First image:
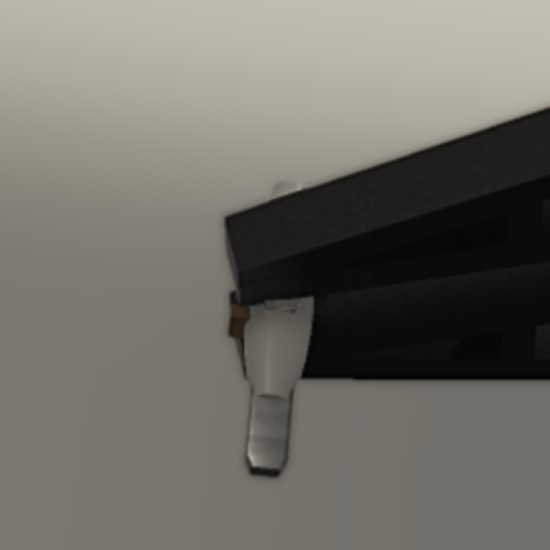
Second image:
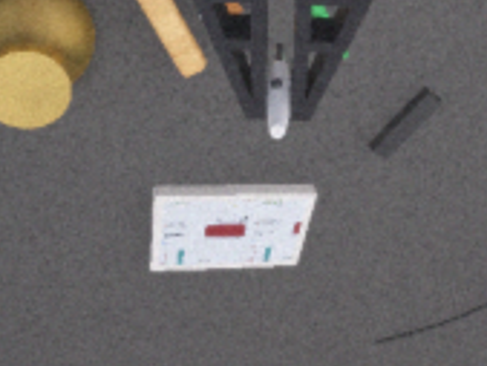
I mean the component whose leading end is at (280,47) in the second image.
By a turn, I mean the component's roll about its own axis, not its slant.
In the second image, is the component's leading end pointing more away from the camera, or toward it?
away

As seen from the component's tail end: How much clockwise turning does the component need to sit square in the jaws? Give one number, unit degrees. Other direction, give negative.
8

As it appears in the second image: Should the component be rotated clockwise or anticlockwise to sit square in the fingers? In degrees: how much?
8° clockwise

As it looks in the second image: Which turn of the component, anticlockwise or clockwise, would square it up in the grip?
clockwise
